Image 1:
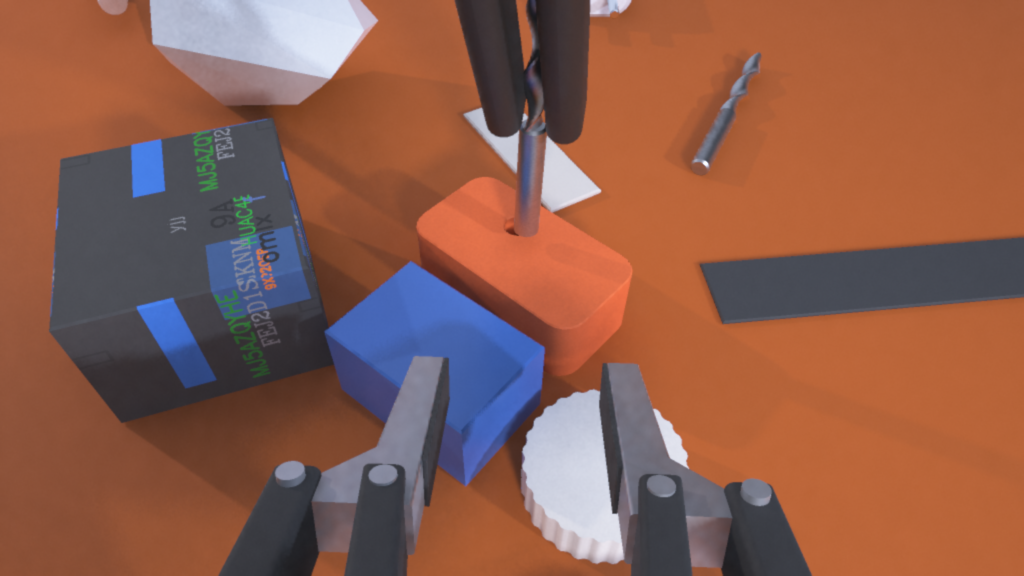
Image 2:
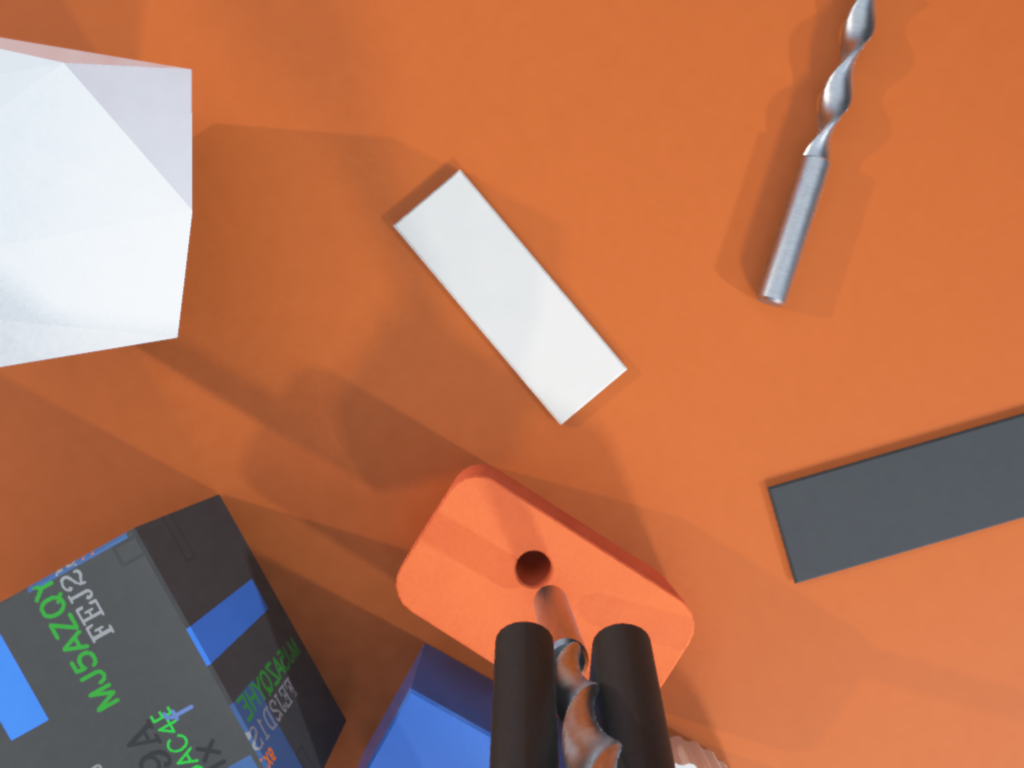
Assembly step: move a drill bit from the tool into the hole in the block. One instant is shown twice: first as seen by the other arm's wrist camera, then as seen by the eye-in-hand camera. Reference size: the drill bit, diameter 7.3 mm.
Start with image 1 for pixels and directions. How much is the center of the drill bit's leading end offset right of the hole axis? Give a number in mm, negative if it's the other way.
2.6

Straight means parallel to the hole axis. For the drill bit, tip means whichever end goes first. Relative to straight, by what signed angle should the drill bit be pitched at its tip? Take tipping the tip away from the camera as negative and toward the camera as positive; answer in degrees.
-1.6°

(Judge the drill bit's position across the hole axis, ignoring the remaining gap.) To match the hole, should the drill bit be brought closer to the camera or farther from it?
Farther

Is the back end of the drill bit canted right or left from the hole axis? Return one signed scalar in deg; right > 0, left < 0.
1.3
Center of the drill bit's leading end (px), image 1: (526, 230)
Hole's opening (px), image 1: (517, 225)
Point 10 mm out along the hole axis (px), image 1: (518, 200)
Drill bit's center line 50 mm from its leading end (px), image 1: (536, 79)
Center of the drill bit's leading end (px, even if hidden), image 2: (550, 601)
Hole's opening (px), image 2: (533, 568)
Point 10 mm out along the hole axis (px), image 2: (535, 581)
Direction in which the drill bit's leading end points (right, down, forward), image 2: [-0.02, 0.02, 1.00]
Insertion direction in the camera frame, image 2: [-0.01, -0.01, 1.00]
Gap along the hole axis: 4.2 mm
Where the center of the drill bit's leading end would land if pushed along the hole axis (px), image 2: (549, 595)
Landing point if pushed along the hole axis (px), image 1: (525, 240)
